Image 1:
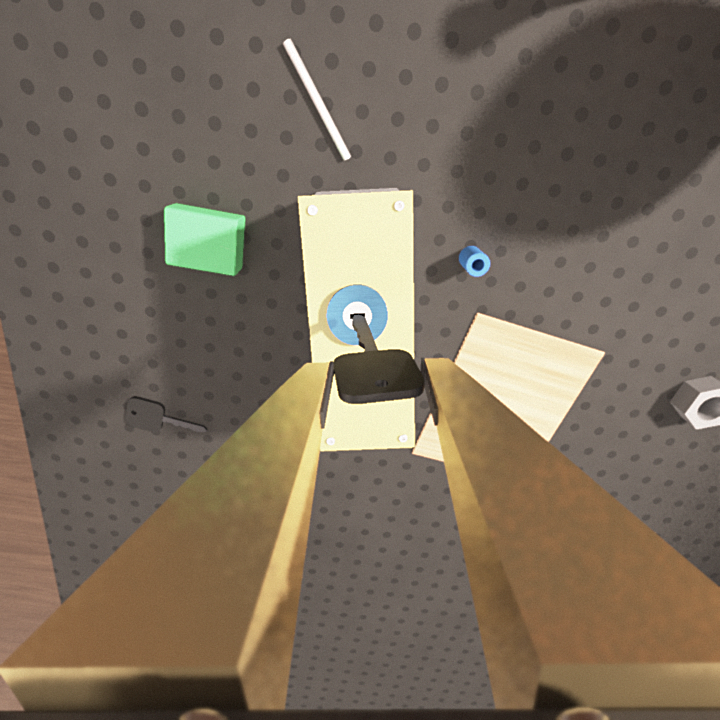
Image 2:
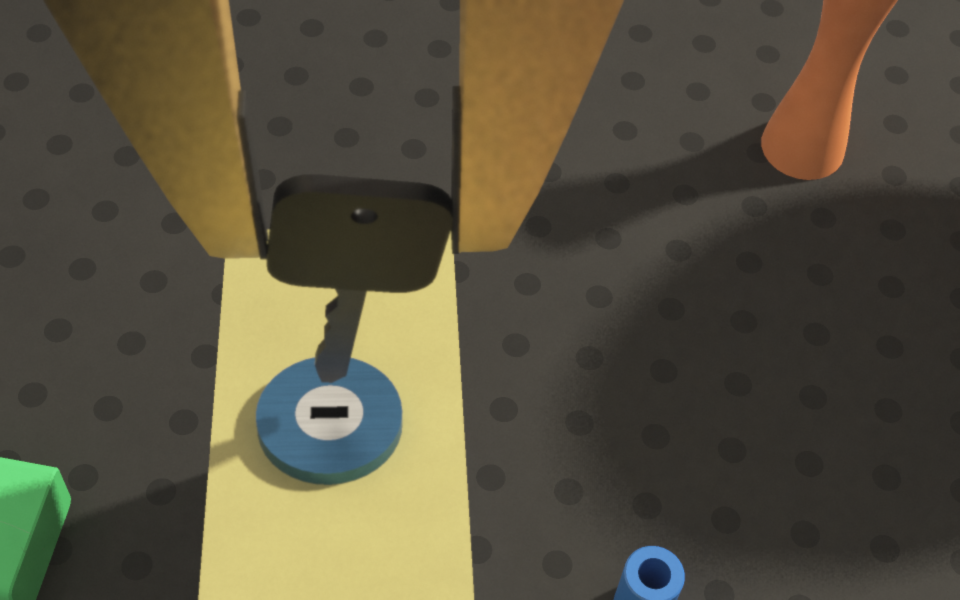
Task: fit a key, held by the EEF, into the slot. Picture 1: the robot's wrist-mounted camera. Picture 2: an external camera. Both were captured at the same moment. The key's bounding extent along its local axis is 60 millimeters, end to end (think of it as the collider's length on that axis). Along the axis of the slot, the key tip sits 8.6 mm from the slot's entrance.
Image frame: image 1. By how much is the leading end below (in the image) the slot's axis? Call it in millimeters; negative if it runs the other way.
-1.5

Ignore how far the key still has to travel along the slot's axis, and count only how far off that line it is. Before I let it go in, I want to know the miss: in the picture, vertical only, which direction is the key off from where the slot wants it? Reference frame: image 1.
Up

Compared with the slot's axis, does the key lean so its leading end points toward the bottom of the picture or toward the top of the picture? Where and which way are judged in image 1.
Up

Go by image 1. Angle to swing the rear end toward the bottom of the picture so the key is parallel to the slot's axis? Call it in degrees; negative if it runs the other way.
-9.9

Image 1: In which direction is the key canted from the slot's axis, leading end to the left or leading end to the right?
Left

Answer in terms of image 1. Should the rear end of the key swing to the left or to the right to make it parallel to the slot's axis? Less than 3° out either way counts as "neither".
Left
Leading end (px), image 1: (356, 317)
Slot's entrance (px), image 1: (357, 316)
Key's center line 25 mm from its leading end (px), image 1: (366, 344)
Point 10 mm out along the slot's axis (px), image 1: (357, 321)
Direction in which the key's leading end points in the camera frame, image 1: [-0.14, -0.48, 0.87]
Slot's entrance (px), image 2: (329, 412)
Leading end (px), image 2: (326, 377)
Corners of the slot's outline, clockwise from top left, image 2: (310, 406), (348, 406), (348, 418), (310, 419)
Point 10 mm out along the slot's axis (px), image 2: (327, 379)
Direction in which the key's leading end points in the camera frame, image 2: [-0.19, 0.50, 0.85]
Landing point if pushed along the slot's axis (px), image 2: (328, 405)
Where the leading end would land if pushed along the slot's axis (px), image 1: (356, 312)

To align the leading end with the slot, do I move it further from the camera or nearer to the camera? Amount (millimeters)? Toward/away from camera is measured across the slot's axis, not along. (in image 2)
1.5 mm nearer

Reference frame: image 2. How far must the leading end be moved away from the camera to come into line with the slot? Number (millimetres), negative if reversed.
-1.5
